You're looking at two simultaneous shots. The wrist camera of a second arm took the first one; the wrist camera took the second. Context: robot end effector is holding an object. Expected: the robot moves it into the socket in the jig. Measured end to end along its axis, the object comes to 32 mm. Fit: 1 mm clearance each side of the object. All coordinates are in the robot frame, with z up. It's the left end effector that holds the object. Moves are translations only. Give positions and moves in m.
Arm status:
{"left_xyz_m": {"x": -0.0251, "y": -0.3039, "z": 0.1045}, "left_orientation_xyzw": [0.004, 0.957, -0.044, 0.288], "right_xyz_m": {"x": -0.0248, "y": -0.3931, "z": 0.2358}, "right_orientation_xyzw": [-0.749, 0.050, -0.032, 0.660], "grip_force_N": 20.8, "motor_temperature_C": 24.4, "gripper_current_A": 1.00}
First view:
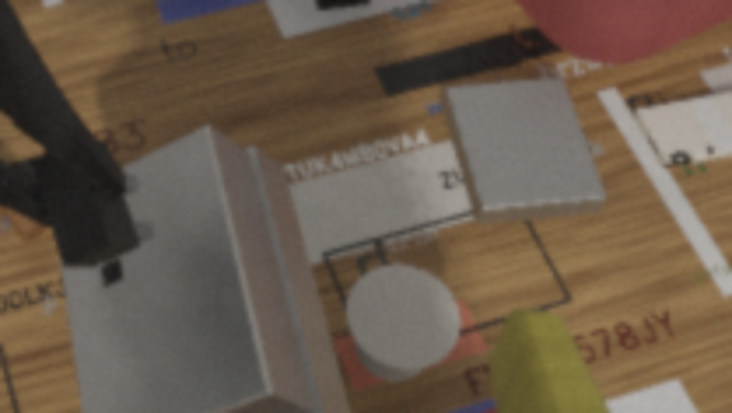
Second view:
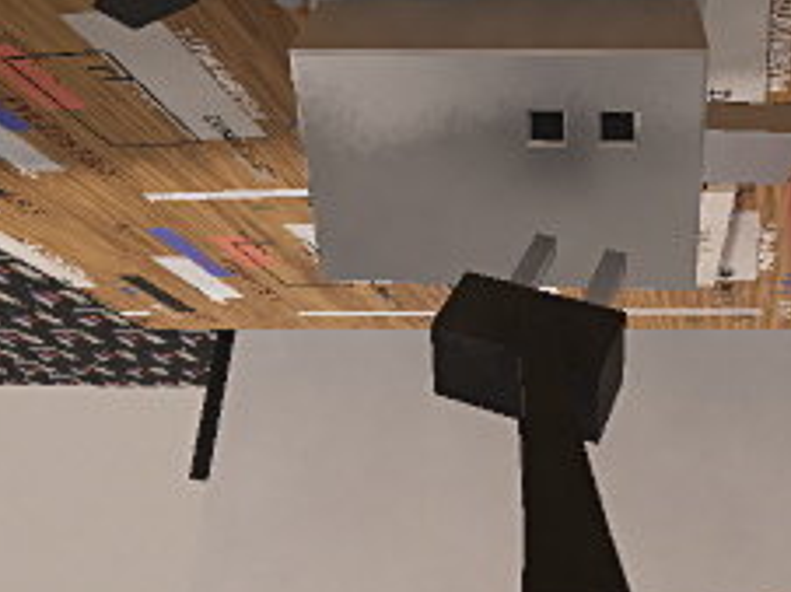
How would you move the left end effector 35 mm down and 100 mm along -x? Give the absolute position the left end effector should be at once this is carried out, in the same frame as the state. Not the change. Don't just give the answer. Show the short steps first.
Now at {"x": -0.0251, "y": -0.3039, "z": 0.1045}
Move by {"x": -0.1000, "y": 0.0000, "z": -0.0350}
x: -0.0251 - 0.1000 = -0.1251
y: -0.3039 + 0.0000 = -0.3039
z: 0.1045 - 0.0350 = 0.0695
Answer: {"x": -0.1251, "y": -0.3039, "z": 0.0695}
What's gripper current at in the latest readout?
1.00 A
